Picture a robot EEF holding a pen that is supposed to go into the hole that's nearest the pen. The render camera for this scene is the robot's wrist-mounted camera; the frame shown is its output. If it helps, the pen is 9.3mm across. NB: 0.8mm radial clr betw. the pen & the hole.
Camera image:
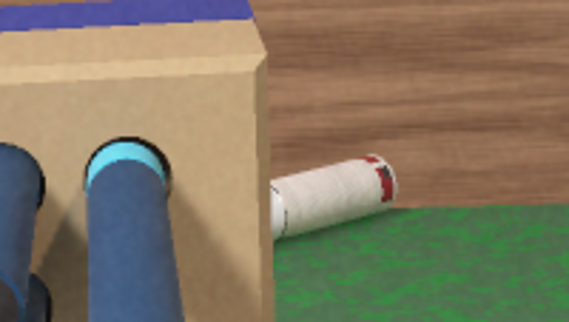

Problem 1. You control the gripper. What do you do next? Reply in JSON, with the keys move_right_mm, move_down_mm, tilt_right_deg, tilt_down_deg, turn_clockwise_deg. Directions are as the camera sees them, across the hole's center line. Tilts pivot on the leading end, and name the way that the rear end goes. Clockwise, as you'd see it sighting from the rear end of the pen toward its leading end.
{"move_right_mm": 0.3, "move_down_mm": 0.3, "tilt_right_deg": 0, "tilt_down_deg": 0, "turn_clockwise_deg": 0}
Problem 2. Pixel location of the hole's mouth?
x=128, y=180
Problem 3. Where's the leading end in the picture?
x=125, y=177
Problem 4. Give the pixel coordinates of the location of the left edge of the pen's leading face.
x=95, y=177
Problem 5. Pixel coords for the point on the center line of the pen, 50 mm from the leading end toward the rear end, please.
x=133, y=290
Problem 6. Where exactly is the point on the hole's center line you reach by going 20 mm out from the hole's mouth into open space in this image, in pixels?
x=130, y=220
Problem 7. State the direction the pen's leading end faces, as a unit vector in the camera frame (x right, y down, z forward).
[0.00, -0.28, 0.96]
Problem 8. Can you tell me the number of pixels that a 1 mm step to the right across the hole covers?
8.2
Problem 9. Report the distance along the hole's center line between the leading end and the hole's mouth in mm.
Hard to tell when looking along the axis: probably 0 to 13 mm. A side view would settle it.
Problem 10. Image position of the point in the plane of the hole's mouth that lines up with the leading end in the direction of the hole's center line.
x=125, y=177
